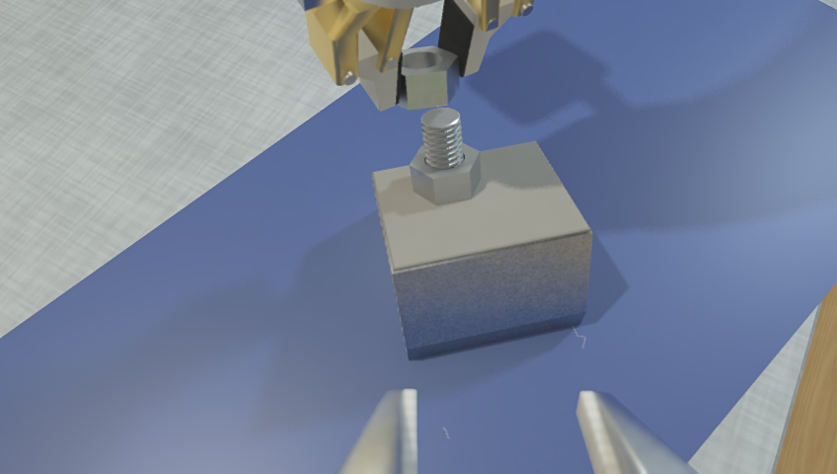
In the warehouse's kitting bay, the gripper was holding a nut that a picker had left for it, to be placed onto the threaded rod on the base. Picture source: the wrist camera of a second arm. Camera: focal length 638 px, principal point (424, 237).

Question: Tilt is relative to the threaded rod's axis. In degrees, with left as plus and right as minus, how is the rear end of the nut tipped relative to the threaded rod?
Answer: -3°
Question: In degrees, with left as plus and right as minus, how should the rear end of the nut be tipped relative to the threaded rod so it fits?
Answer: +3°
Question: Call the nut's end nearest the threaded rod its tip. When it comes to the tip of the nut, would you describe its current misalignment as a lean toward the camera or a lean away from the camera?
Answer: Toward
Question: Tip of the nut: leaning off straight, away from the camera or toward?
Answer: Toward
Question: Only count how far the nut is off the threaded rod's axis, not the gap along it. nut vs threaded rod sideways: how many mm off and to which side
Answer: 6.0 mm, left
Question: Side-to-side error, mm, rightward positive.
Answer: -6.0 mm
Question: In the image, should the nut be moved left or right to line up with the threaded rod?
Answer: Right
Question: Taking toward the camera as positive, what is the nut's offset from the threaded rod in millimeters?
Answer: -2.8 mm
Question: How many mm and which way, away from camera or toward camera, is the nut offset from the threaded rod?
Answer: 2.8 mm away from the camera.
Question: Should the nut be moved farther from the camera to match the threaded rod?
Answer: No
